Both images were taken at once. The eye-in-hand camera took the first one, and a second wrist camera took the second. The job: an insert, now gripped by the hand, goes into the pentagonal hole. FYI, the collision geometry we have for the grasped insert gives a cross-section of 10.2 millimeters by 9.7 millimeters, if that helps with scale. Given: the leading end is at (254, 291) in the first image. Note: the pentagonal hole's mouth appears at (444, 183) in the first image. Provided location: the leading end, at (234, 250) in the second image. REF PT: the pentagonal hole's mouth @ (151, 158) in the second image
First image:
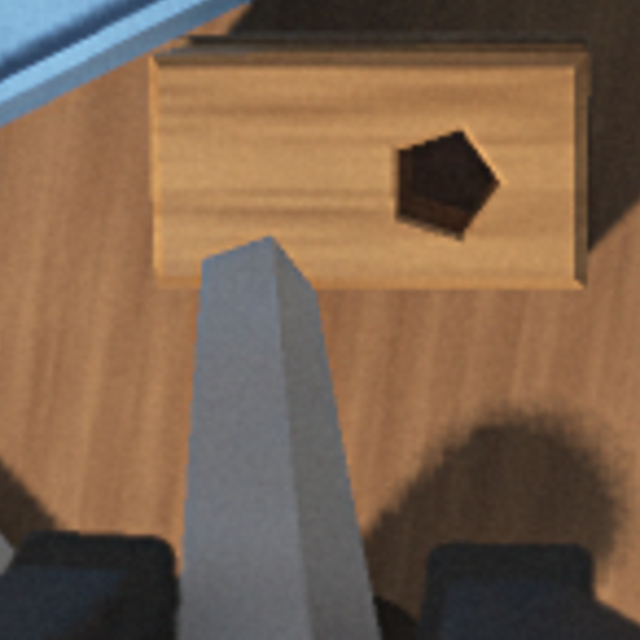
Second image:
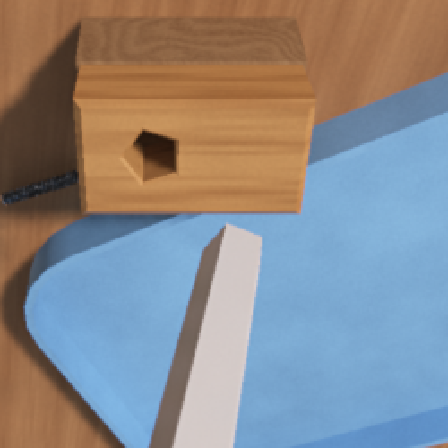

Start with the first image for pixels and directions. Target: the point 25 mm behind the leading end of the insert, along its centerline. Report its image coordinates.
(258, 385)

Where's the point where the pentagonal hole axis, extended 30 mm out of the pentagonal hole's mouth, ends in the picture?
(426, 226)

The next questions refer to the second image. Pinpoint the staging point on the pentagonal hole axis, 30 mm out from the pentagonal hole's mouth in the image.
(151, 231)

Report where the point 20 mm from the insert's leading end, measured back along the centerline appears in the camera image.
(222, 312)

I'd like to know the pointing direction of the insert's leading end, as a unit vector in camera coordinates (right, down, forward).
[0.18, -0.57, 0.80]

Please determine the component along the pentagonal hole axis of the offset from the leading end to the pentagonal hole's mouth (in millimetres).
42

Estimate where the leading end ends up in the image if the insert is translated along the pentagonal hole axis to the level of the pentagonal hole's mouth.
(219, 141)

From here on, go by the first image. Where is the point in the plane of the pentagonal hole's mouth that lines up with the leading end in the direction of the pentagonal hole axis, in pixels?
(318, 216)

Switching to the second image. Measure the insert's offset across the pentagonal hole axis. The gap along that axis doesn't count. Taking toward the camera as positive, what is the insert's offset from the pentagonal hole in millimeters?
3 mm

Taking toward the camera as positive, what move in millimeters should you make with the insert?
-3 mm

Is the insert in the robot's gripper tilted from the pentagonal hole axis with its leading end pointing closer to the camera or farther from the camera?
Farther

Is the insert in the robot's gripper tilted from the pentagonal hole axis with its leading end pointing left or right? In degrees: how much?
10° right

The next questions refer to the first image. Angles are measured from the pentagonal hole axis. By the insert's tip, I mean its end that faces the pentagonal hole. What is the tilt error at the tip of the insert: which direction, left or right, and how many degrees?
Left, 10°

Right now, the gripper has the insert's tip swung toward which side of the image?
Left

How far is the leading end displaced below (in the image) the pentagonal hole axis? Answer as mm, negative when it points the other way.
+4

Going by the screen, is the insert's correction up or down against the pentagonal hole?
The correction is up on the screen.
